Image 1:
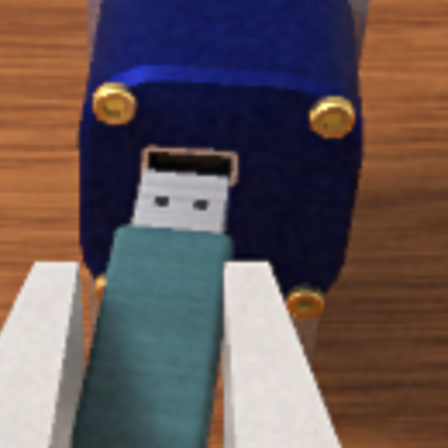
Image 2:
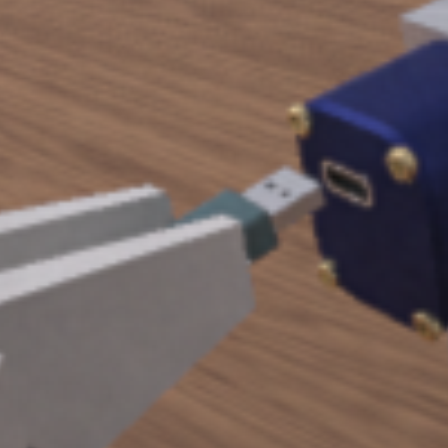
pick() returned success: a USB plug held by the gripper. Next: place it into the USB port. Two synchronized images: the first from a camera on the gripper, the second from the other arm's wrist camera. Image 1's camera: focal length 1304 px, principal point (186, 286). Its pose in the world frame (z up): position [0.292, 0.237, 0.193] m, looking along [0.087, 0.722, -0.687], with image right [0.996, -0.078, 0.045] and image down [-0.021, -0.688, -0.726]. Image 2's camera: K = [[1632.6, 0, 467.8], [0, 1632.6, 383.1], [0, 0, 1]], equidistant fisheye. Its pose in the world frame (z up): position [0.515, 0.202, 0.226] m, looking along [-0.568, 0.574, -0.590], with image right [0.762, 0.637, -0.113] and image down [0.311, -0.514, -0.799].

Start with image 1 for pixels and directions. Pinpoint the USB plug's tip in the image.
(186, 184)

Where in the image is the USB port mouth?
(189, 166)

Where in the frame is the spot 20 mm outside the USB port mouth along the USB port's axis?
(183, 259)

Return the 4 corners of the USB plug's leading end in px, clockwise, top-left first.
(143, 169), (230, 176), (229, 199), (144, 192)

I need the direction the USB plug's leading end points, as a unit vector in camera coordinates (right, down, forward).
[0.13, -0.76, 0.63]

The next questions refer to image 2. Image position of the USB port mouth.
(347, 183)

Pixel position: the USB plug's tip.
(306, 184)

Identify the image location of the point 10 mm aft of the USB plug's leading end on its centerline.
(263, 211)

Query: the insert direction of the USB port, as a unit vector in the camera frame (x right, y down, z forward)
[0.73, -0.47, 0.50]

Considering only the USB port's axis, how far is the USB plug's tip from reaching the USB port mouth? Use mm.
9 mm

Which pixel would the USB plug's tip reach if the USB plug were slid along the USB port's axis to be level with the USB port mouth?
(343, 164)

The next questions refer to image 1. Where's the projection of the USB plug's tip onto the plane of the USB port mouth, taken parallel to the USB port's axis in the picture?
(189, 144)

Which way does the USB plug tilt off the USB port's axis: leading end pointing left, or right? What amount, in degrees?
Right, 4°

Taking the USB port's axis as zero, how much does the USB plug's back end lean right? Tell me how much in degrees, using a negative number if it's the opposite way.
-4

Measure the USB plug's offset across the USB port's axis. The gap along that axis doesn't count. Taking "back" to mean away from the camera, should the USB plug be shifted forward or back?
back

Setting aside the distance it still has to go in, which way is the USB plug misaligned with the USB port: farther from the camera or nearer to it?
Nearer

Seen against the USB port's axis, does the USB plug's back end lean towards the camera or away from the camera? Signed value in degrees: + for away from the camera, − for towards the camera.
+7

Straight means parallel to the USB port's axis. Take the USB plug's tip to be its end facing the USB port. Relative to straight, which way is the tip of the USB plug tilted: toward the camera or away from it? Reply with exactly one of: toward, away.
toward

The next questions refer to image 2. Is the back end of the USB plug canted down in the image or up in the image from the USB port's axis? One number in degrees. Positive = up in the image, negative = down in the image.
-3

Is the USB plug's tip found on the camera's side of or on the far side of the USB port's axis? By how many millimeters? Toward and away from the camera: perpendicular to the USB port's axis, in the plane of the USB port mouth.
Camera's side, 2 mm

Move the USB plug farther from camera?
Yes

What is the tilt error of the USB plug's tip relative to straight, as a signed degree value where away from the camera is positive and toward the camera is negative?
-8°

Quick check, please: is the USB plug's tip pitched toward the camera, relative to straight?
Yes

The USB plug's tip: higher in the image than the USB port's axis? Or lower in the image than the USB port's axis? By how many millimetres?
Higher, 4 mm

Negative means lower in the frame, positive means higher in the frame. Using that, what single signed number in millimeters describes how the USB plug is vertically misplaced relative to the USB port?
+4 mm
